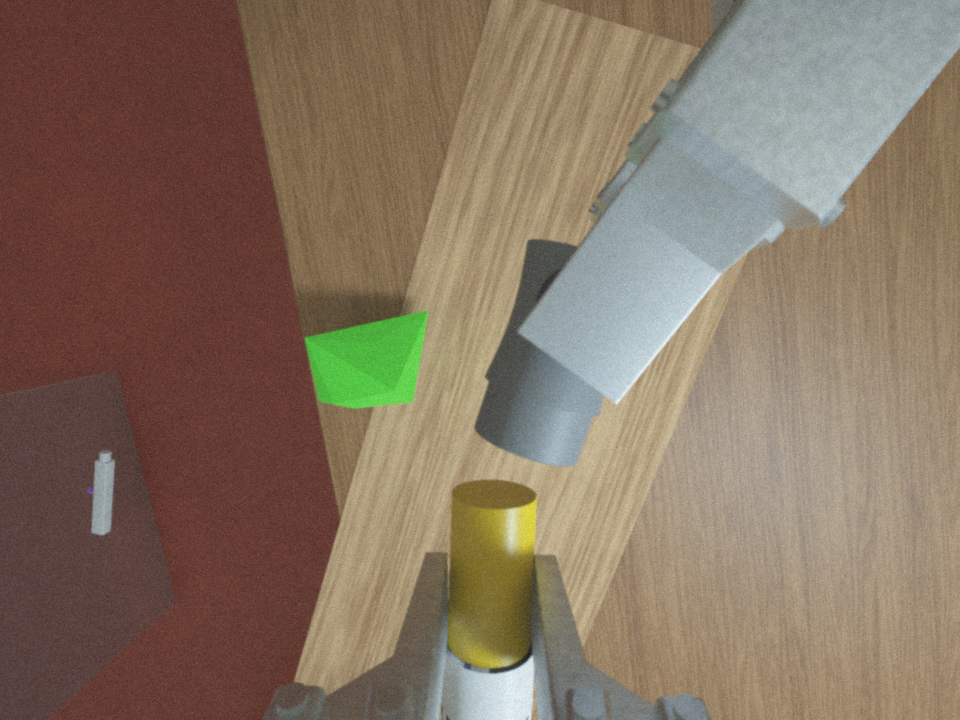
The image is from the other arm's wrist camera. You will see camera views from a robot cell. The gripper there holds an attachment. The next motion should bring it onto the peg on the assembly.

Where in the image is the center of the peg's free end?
[494, 493]
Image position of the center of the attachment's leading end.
[524, 444]
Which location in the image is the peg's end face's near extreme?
[492, 509]
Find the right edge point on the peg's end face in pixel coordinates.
[536, 495]
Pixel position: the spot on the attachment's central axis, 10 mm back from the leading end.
[539, 401]
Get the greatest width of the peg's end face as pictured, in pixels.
85
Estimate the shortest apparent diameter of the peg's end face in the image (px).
30
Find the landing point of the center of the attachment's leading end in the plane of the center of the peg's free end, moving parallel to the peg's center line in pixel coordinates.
[522, 499]
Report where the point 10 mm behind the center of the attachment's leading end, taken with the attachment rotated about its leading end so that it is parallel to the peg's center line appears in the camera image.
[526, 399]
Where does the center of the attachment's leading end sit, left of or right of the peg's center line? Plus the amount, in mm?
6.5 mm right
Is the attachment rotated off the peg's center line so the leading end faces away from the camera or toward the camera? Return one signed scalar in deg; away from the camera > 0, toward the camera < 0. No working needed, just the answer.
0.4
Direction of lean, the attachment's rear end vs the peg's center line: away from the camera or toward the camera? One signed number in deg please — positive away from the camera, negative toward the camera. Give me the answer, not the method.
-0.4
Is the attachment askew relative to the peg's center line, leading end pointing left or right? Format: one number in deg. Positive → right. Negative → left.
-15.5
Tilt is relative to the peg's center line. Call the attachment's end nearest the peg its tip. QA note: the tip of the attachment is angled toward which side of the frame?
Left
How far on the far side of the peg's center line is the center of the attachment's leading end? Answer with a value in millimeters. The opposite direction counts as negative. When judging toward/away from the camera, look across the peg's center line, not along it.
-3.3
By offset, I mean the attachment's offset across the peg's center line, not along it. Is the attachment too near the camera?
Yes
